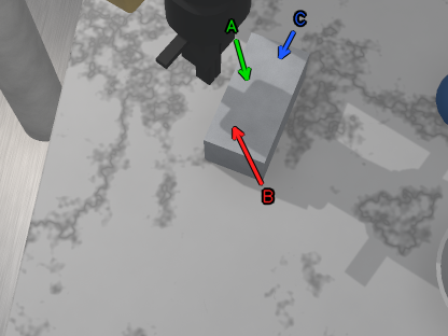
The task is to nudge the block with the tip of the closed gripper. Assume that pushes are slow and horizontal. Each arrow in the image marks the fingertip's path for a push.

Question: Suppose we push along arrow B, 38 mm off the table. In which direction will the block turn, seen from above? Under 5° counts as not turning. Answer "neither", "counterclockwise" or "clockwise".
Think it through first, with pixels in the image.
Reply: The push goes from [261, 183] to [234, 128].
In the image, it goes mostly up.
The center of mass is at [257, 106]. Projected to the push's height, it's at [257, 100].
The push's line passes left of the center of mass.
Pushing up, left of the center of mass, turns it clockwise.
Answer: clockwise
